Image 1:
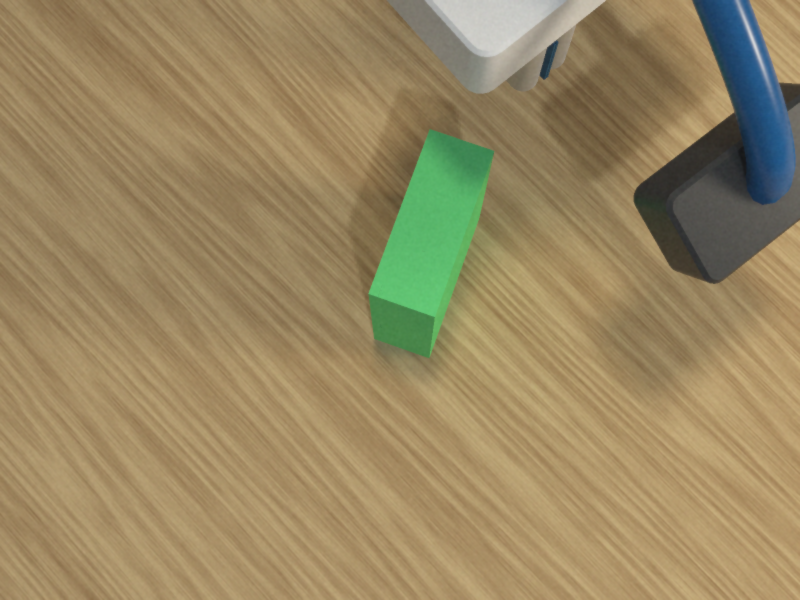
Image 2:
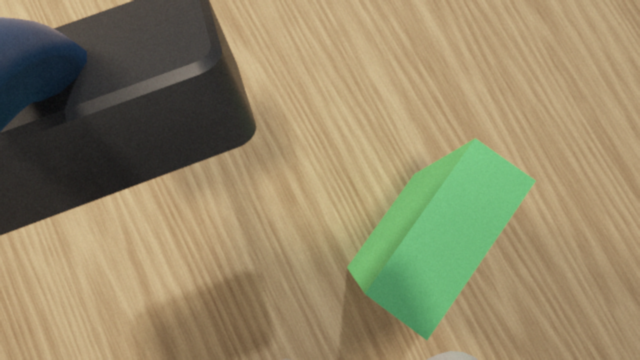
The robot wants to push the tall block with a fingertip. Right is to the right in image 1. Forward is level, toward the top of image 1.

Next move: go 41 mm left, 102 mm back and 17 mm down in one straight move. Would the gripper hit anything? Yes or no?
Yes
